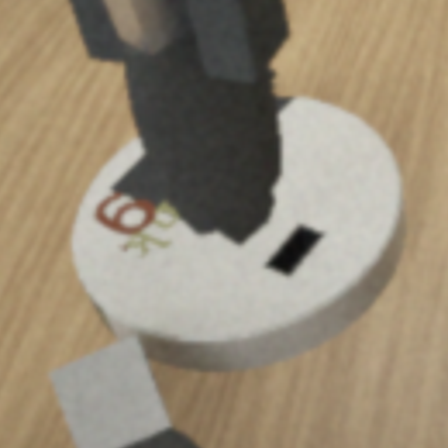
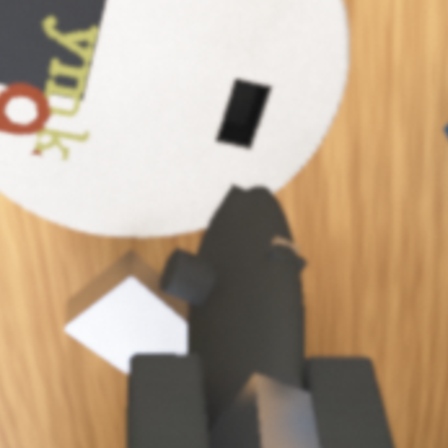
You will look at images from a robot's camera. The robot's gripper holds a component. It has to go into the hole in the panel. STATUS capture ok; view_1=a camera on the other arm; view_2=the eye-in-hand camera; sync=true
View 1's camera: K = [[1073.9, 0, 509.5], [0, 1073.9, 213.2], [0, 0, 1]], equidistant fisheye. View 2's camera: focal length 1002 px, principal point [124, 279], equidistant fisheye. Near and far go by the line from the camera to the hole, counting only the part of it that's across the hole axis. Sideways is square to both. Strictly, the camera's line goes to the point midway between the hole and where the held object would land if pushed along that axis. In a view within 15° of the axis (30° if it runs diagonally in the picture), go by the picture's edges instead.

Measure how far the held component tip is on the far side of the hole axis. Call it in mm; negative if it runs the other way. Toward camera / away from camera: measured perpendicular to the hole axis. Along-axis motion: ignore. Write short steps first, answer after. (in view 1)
View 1: leading end at [249, 230], hole at [294, 249]
View 2: leading end at [231, 204], hole at [243, 114]
Let g be the gap along the axis, d the offset away from view 1's camera, and s the offset to the right in view 1
s ≈ -5.8 mm
In view 1 it looks 4.4 mm out along the axis: 0.69 g + 0.72 d + 0.02 s = 4.4
In view 2 it looks 11.0 mm out along the axis: 0.48 g - 0.83 d - 0.3 s = 11.0
Solving: g = 11.3 mm, d = -4.6 mm
So: -4.6
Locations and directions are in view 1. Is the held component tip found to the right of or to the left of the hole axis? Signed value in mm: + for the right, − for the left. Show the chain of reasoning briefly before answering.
Leading end at [249, 230], hole at [294, 249]
Gap along the axis ≈ 11.4 mm
Pushed straight in, it lands at [264, 281]
Its miss has a component of 37.5 px to the left
Scale that way ≈ 6.49 px/mm
Offset = 37.5 / 6.49 = 5.8 mm
So: -5.8
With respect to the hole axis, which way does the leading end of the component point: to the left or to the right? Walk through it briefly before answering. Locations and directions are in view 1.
Leading end at [249, 230]
30 mm back along its center line: [194, 70]
If it were straight, that would be at [203, 66]
The difference has a component of 9.4 px to the left
At about 7.94 px/mm, that's 9.4 / 7.94 = 1.2 mm
Its back end leans asin(1.2 / 30) = 2° that way, so its leading end points to the right
So: right
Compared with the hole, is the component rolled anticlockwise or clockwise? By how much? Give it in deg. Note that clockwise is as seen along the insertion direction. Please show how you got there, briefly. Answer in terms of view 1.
Across its leading end, its midline runs from [234, 242] to [263, 217]
Matched to the hole, that would run from [237, 244] to [260, 216]
So it's rolled about 12° clockwise
So: 12° clockwise
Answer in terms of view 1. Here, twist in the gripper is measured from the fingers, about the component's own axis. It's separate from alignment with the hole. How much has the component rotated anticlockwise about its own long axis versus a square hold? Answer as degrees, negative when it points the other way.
-23
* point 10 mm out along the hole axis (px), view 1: [283, 204]
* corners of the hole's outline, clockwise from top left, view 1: [299, 224], [323, 234], [289, 275], [265, 265]
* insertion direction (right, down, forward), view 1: [0.03, 0.69, 0.72]
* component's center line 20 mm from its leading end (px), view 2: [240, 305]
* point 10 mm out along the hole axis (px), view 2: [250, 151]
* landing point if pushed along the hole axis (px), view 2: [224, 159]
